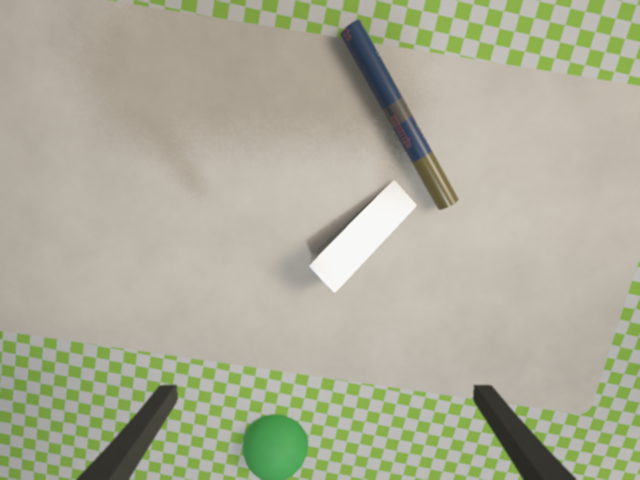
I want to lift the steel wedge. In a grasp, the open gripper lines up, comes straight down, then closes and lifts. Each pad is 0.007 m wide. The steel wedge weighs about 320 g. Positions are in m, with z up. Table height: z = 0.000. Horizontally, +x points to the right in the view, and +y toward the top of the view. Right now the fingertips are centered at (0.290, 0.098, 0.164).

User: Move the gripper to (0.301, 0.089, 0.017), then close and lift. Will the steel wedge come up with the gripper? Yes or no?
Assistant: No

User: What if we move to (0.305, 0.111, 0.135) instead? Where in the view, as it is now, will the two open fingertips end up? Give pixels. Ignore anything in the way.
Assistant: (237, 321) and (483, 321)

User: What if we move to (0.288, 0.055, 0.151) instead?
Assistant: (192, 466) and (446, 467)
